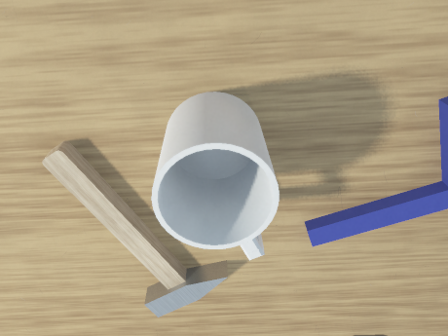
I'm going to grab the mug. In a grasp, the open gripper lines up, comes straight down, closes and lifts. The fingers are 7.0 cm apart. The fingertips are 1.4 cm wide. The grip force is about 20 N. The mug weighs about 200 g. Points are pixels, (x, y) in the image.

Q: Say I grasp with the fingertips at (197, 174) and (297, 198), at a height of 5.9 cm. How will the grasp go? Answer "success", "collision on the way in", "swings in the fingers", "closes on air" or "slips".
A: success
